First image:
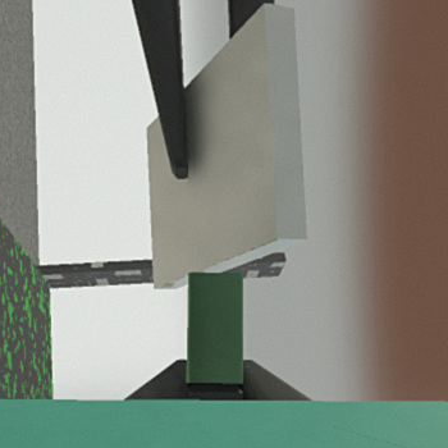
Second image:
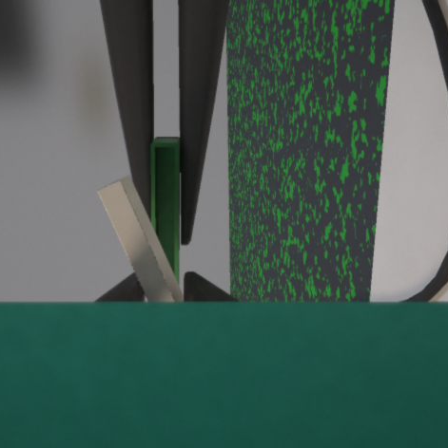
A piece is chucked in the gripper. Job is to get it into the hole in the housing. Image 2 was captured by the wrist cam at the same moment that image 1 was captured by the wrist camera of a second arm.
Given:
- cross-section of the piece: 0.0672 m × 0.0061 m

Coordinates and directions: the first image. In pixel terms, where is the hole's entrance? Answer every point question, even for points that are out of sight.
(216, 316)
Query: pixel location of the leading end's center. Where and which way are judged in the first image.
(216, 269)
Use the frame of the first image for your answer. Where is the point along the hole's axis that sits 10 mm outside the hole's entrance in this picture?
(217, 270)
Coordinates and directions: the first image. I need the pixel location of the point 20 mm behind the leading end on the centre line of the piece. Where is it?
(211, 179)
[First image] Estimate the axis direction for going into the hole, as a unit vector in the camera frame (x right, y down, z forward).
[-0.01, 0.99, -0.17]
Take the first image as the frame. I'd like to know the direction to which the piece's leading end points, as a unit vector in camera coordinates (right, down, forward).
[0.05, 1.00, -0.04]
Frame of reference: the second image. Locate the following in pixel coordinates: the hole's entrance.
(165, 248)
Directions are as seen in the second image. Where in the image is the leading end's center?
(164, 275)
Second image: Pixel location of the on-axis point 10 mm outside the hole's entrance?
(163, 257)
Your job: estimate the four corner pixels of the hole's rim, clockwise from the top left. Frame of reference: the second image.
(154, 147), (174, 147), (174, 339), (156, 339)
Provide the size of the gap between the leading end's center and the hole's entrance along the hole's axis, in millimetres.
11.7
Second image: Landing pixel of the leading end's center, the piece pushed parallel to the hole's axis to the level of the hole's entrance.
(165, 264)
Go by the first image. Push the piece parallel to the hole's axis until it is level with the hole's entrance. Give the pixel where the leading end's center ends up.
(215, 321)
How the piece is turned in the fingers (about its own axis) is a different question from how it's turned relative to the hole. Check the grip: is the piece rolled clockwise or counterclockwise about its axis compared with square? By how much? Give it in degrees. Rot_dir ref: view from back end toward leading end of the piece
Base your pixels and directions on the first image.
24 degrees counterclockwise
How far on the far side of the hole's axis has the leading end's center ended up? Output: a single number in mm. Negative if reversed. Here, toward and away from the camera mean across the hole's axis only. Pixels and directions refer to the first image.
+5.6
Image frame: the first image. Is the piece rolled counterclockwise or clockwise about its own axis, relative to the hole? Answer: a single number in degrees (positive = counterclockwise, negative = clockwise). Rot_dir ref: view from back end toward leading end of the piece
+24
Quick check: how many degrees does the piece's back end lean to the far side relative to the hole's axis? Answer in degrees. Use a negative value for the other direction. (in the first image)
-7
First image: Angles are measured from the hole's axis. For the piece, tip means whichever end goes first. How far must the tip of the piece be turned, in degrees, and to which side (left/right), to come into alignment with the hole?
3 degrees, left
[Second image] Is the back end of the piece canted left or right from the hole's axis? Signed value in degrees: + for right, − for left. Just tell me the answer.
+2
